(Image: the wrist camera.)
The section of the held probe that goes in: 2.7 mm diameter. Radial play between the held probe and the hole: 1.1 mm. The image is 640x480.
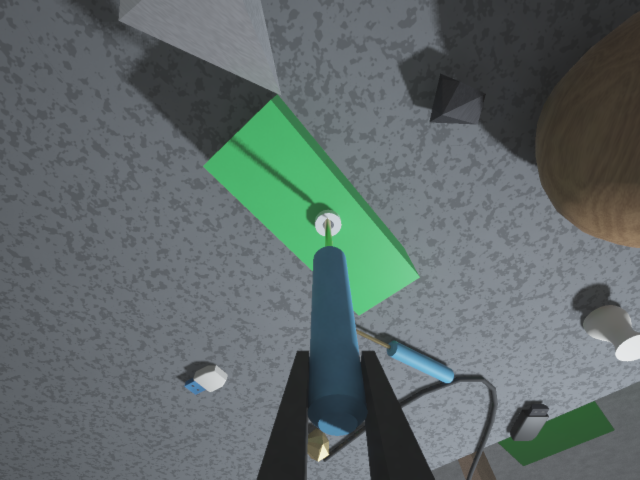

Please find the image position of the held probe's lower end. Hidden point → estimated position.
(327, 218)

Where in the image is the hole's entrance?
(328, 225)

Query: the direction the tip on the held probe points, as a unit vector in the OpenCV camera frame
[0.00, -0.47, 0.88]

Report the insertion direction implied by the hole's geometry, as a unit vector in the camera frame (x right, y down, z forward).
[-0.03, -0.48, 0.88]

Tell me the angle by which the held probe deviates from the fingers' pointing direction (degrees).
0

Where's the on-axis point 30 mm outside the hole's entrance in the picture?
(333, 262)

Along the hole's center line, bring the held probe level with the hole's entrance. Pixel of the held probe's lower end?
(327, 217)

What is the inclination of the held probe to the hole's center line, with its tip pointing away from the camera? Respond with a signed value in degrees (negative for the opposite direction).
1

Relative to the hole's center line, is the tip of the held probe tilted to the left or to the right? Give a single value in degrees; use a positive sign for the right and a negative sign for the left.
2

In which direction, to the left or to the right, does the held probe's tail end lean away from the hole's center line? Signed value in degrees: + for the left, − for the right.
2

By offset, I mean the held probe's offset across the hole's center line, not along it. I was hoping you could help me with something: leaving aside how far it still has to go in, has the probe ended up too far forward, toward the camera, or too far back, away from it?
forward

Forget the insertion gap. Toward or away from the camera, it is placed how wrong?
Too much toward the camera
